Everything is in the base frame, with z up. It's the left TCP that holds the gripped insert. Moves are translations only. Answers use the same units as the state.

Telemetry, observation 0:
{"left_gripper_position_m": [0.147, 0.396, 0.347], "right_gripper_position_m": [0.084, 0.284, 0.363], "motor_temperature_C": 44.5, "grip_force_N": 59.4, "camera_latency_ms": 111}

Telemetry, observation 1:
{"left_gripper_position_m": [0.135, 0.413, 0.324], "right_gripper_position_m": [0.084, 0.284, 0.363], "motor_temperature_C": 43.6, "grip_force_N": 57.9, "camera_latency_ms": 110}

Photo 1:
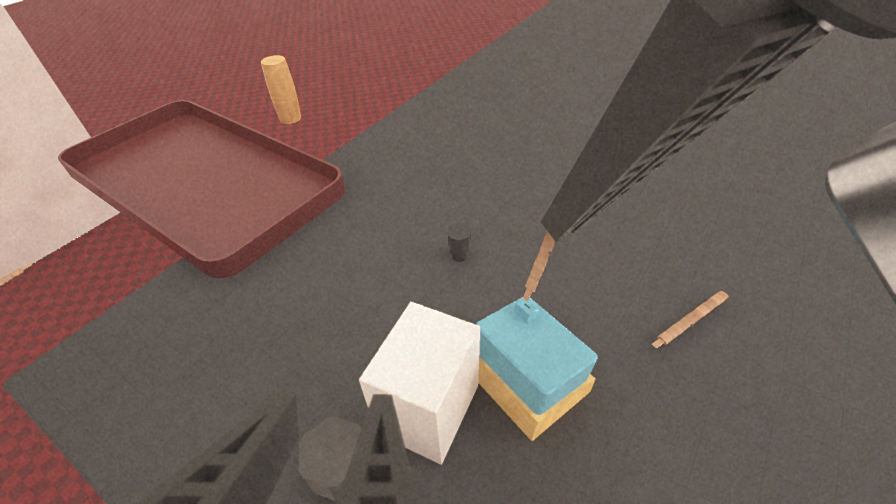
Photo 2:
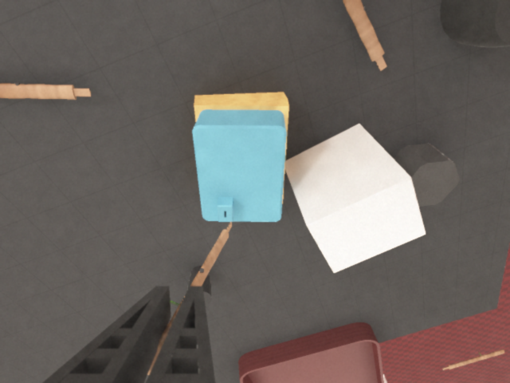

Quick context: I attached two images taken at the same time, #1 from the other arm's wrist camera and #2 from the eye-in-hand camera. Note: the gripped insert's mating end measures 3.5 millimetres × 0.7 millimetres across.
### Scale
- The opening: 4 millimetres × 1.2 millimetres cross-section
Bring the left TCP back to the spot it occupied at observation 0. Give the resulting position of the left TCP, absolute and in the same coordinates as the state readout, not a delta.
[0.147, 0.396, 0.347]
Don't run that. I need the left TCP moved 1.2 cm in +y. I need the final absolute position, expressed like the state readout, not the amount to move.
[0.135, 0.425, 0.324]
